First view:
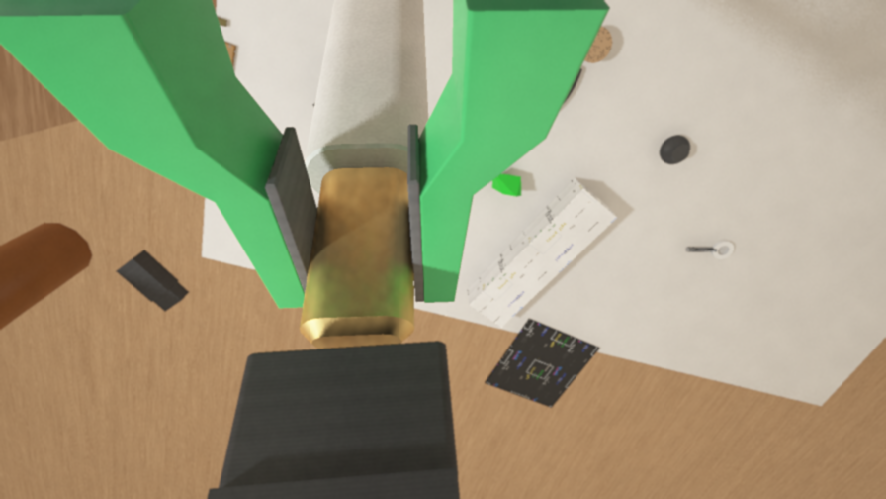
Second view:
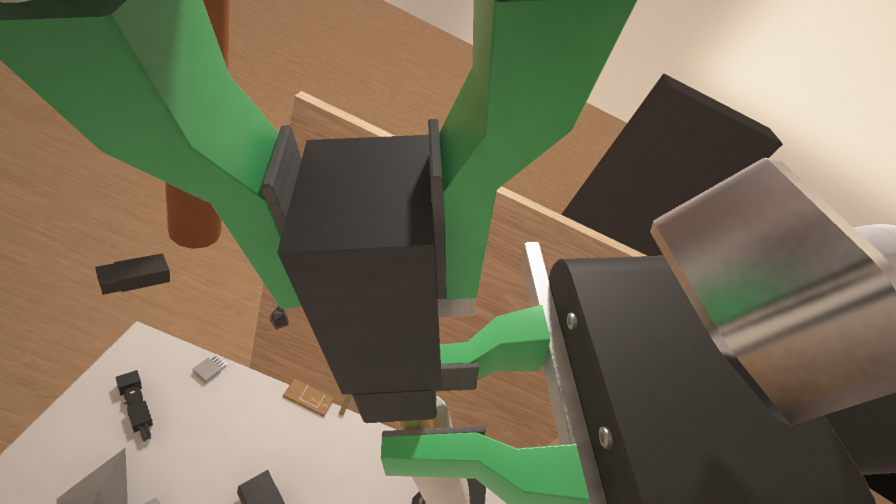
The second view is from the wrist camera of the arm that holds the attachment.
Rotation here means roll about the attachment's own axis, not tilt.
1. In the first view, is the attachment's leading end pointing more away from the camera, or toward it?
away

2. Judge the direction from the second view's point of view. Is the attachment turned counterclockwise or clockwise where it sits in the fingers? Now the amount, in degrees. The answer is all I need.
0.0°
